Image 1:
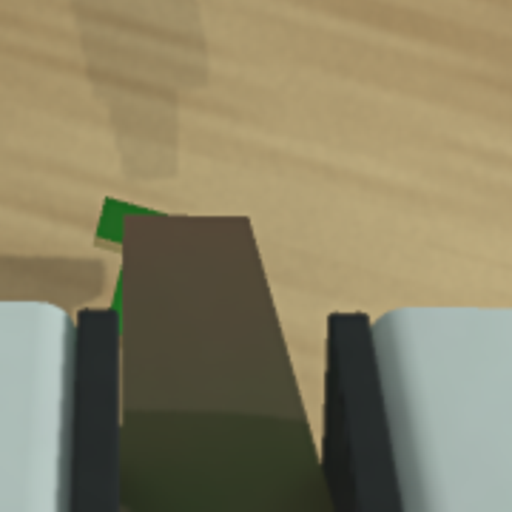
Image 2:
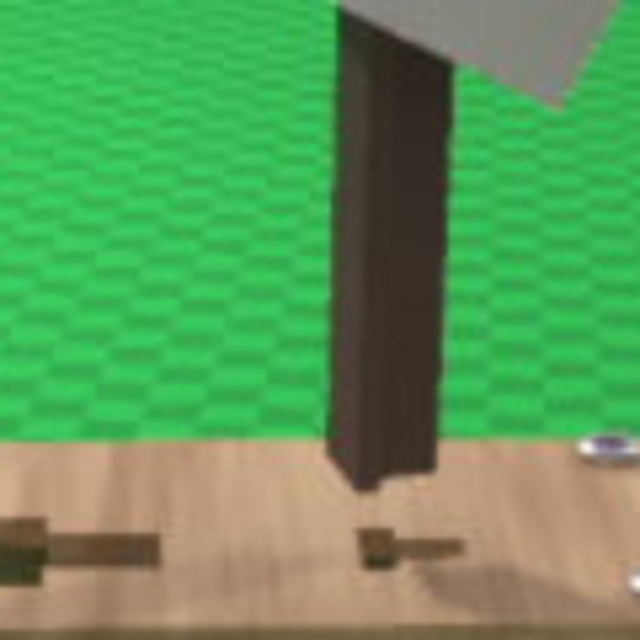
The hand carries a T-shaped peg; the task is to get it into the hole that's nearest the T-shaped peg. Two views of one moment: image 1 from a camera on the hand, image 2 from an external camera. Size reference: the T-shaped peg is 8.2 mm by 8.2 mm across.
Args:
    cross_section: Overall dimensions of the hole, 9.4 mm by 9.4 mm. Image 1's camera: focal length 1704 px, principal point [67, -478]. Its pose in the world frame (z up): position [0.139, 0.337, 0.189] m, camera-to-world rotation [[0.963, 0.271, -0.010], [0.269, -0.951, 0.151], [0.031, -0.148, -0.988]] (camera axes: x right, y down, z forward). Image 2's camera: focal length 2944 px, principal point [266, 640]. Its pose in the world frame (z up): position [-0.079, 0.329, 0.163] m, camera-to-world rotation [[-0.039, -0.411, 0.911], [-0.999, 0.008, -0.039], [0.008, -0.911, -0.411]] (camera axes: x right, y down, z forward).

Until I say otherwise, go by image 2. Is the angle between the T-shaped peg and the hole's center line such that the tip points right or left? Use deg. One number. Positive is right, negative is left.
-0.4
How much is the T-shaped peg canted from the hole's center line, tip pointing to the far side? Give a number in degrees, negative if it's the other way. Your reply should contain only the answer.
3.9
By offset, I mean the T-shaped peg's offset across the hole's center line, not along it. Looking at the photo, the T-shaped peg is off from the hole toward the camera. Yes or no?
No
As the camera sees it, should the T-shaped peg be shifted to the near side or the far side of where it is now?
the near side
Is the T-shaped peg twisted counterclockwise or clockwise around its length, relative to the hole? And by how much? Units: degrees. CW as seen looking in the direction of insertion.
Counterclockwise, 15.4°
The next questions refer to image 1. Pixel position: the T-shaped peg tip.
[186, 280]
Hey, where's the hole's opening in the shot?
[152, 283]
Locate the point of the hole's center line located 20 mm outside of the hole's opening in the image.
[180, 384]
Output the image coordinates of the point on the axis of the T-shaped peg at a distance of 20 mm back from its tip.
[198, 381]
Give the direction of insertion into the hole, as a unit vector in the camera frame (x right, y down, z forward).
[-0.03, 0.15, 0.99]
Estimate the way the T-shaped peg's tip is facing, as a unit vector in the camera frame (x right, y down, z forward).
[0.04, 0.17, 0.99]
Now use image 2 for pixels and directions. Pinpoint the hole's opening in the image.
[412, 548]
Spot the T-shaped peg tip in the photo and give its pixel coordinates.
[385, 471]
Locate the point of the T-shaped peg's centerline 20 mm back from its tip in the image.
[392, 254]
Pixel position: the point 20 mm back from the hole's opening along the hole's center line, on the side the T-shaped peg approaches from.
[418, 329]
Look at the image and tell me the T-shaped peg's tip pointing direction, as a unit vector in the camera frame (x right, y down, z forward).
[-0.01, 0.88, 0.47]
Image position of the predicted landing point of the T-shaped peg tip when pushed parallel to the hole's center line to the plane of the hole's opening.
[383, 543]
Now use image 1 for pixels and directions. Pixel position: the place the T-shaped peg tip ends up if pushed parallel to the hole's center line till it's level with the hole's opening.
[176, 251]
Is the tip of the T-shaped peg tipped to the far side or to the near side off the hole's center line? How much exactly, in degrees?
Far side, 2.1°
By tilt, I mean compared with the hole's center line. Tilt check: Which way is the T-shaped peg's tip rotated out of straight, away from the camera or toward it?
The tip is rotated 2.1° away from the camera.
